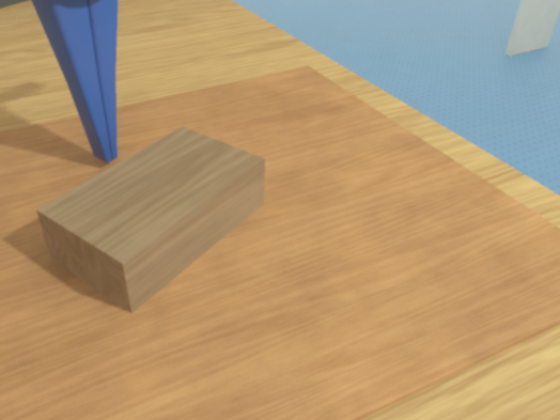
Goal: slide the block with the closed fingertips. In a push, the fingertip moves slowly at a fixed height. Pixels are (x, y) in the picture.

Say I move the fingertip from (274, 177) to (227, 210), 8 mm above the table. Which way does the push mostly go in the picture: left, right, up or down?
left

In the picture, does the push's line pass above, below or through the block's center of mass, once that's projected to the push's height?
Below it

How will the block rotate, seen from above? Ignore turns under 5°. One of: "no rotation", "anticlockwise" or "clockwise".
clockwise
